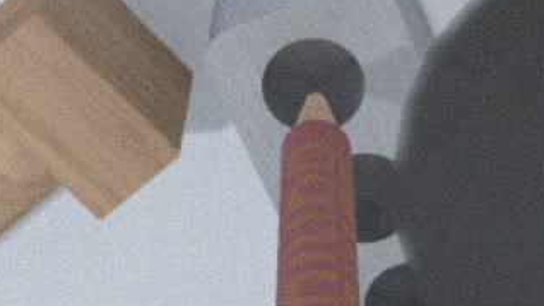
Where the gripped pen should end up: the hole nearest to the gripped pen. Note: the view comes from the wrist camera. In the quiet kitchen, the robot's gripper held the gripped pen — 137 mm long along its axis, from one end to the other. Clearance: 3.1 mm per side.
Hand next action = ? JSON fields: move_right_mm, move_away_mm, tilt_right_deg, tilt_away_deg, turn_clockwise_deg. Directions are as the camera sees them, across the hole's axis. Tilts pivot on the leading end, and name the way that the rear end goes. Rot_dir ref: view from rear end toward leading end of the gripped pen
{"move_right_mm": -0.4, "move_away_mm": 0.3, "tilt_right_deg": 0, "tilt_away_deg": 0, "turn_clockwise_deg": 0}
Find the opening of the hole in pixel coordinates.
x=313, y=86
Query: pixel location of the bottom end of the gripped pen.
x=315, y=87
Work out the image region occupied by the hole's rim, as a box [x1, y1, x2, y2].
[261, 38, 365, 133]
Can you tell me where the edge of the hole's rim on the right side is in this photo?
x=365, y=86
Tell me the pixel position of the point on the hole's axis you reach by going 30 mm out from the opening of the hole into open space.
x=313, y=173
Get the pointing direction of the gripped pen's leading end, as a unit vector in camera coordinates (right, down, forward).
[0.00, -0.36, 0.93]
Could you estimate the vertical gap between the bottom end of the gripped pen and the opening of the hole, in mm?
1.0 mm
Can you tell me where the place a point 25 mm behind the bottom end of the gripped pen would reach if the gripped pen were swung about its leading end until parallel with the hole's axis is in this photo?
x=316, y=158
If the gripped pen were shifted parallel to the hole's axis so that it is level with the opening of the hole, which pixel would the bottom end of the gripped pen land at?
x=315, y=84
